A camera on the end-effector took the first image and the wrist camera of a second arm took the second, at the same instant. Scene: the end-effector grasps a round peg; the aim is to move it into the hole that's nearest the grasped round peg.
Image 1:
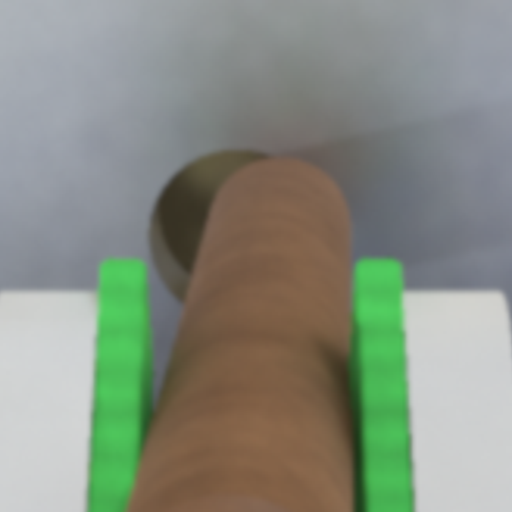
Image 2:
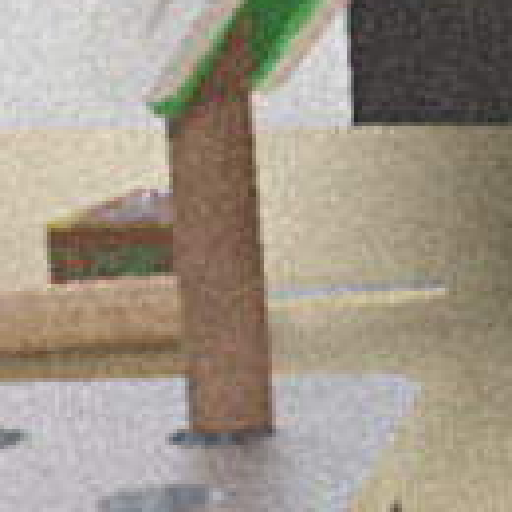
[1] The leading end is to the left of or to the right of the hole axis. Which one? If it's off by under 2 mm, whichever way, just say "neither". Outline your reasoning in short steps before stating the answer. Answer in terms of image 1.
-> Leading end at (280, 224), hole at (238, 237)
Gap along the axis ≈ 0.1 mm
Pushed straight in, it lands at (280, 224)
Its miss has a component of 42.3 px to the right
Scale that way ≈ 16.14 px/mm
Offset = 42.3 / 16.14 = 2.6 mm
Final answer: Right
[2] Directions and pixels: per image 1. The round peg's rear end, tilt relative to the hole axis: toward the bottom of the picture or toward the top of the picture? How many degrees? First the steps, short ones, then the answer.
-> Leading end at (280, 224)
30 mm back along its center line: (259, 377)
If it were straight, that would be at (259, 377)
The difference has a component of 0.0 px toward the bottom of the picture
At about 20.43 px/mm, that's 0.0 / 20.43 = 0.0 mm
Its rear end leans asin(0.0 / 30) = 0° that way
Final answer: 0 degrees
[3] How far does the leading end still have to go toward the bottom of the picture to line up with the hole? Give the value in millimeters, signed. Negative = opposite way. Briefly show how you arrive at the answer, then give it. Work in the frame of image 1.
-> Leading end at (280, 224), hole at (238, 237)
Gap along the axis ≈ 0.1 mm
Pushed straight in, it lands at (280, 224)
Its miss has a component of 13.1 px toward the top of the picture
Scale that way ≈ 15.76 px/mm
Offset = 13.1 / 15.76 = 0.8 mm
Final answer: 0.8
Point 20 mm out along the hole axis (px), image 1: (217, 331)
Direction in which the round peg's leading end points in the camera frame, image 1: [0.04, -0.14, 0.99]
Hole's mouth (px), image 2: (222, 434)
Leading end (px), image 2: (231, 427)
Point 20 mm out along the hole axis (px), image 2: (207, 235)
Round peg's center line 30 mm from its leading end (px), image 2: (209, 128)
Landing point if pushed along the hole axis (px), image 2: (232, 428)
